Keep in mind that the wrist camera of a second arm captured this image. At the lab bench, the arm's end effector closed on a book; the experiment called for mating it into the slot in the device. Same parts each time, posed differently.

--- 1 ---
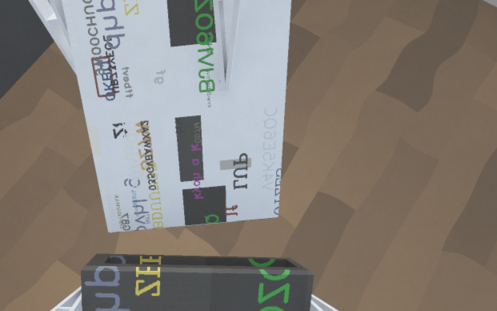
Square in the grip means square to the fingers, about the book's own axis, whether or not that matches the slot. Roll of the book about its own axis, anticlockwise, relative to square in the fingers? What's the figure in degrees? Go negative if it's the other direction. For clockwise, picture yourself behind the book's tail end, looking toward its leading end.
19.6
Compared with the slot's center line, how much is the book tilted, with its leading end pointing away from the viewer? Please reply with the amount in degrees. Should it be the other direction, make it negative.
15.4
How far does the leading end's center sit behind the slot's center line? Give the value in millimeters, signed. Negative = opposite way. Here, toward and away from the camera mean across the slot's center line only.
8.0
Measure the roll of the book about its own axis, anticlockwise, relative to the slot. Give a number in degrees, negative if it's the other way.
-0.8
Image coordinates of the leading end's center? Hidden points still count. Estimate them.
x=192, y=222
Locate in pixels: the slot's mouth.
x=200, y=261
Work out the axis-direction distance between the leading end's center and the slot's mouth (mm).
14.9

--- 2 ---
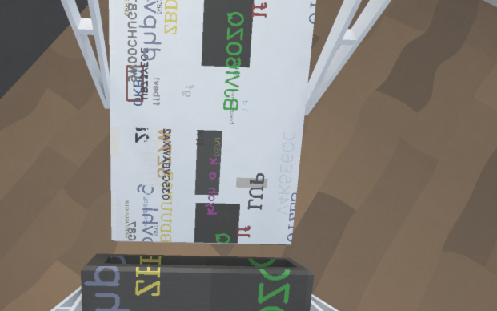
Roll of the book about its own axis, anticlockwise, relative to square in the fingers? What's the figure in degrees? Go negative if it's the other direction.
0.0
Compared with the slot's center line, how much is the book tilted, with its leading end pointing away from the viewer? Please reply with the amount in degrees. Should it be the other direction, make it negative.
0.0
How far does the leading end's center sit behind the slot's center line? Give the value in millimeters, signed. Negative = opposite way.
0.0
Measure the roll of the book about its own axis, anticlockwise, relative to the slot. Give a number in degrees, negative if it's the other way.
0.0
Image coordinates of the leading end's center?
x=201, y=241
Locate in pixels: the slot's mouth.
x=200, y=261
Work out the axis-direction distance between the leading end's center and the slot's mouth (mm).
8.2

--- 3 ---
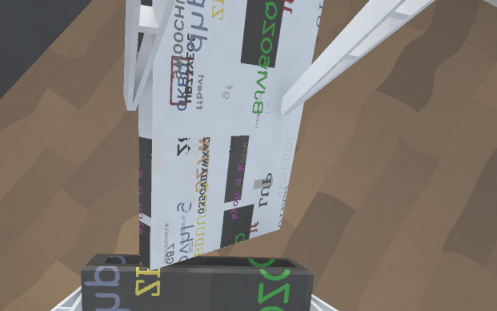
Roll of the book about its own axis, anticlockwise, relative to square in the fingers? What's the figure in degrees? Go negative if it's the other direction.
12.2
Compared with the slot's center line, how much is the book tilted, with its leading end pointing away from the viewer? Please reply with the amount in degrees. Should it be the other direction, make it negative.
12.7
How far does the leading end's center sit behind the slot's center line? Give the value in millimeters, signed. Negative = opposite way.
1.6
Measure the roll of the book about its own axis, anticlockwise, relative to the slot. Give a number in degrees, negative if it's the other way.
35.9
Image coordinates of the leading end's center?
x=219, y=244
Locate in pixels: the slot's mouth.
x=200, y=261
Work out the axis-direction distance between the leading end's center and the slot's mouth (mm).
7.2

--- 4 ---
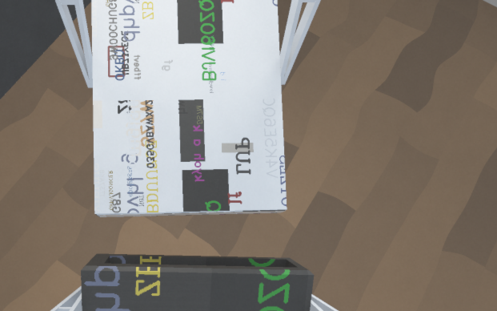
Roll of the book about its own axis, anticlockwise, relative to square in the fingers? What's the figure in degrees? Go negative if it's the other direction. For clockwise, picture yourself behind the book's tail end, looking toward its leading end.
0.6
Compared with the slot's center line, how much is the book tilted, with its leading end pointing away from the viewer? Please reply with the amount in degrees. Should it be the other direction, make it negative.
-13.7
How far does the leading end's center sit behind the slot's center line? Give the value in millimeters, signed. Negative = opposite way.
-6.2
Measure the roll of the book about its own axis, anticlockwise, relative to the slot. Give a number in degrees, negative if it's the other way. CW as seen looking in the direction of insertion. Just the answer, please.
0.6
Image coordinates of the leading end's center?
x=190, y=213
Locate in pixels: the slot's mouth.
x=200, y=261
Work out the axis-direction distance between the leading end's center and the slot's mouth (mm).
20.0

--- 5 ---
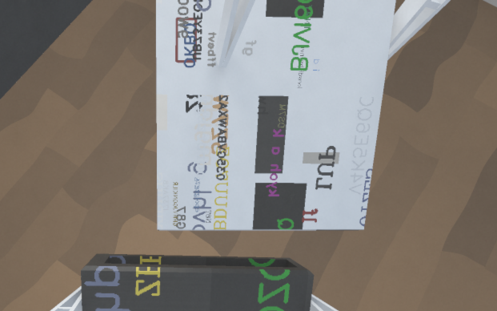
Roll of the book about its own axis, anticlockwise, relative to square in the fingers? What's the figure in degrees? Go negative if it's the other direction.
-16.6
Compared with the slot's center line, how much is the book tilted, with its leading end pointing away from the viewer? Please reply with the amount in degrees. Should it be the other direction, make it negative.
1.6
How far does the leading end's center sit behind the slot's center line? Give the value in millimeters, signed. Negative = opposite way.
-12.0
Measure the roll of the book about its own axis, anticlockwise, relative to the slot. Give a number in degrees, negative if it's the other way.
0.7
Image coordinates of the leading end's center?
x=258, y=228
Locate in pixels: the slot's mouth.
x=200, y=261
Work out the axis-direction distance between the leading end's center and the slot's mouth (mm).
16.5

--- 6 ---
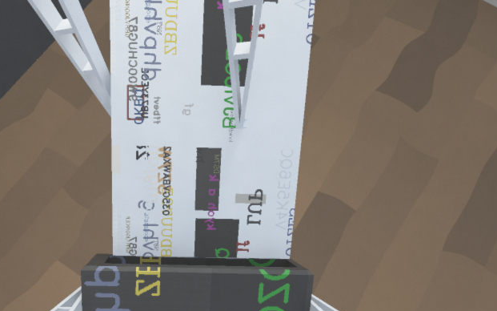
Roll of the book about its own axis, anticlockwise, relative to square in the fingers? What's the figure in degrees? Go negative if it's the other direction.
21.2
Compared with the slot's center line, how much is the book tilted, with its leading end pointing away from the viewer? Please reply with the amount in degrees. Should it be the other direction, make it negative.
-0.1
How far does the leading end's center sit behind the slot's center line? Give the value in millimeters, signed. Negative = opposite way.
0.9
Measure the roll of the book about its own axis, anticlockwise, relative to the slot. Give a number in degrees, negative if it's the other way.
0.0
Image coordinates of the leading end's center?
x=200, y=255
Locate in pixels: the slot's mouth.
x=200, y=261
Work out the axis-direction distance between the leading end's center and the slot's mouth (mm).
2.1

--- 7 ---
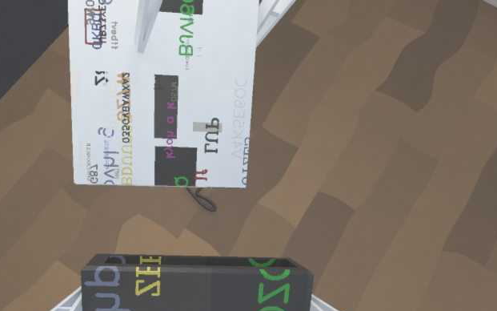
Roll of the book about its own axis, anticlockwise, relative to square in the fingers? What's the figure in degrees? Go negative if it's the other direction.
-25.9
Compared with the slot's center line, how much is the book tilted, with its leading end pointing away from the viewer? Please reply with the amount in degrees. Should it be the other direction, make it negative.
0.0
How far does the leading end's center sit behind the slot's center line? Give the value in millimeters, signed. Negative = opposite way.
9.9
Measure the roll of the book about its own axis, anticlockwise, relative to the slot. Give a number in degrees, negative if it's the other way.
3.6
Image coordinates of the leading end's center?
x=161, y=186
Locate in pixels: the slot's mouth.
x=200, y=261
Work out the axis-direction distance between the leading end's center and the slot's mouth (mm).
29.7

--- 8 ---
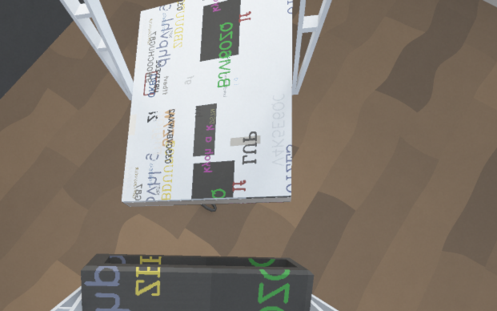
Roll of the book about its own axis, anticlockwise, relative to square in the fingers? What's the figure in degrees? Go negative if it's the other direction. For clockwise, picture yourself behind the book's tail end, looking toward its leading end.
-1.4
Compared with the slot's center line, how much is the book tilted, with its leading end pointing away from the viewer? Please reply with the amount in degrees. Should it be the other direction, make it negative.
-21.0
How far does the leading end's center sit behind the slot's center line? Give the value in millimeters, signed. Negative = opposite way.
7.4
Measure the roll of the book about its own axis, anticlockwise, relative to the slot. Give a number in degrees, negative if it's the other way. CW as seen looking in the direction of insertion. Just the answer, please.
-21.0
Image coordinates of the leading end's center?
x=200, y=202
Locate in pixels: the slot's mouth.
x=200, y=261
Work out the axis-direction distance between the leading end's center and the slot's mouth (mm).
23.6
